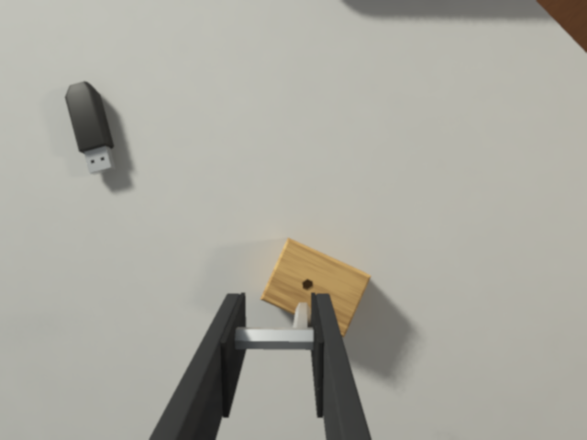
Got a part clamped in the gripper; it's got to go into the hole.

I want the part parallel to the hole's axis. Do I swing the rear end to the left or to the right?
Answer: Right
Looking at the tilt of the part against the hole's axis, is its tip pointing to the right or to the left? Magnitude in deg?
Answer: 2 deg right
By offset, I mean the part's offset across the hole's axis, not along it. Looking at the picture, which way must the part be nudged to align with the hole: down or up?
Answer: Up
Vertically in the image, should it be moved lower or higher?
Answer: Higher
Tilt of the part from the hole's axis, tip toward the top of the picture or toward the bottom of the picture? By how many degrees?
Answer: 4 deg down
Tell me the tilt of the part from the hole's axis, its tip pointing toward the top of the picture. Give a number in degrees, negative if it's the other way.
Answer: -4
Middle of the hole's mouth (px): (307, 285)
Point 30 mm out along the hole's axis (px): (311, 297)
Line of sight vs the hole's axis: 9 deg
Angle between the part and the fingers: 14 deg
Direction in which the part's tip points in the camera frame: [0.03, 0.10, 0.99]
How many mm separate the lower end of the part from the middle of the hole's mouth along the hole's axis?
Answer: Hard to tell when looking along the axis: roughly 28 to 46 mm. A side view would help.
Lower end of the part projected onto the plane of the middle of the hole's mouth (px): (300, 291)
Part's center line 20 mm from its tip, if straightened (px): (305, 323)
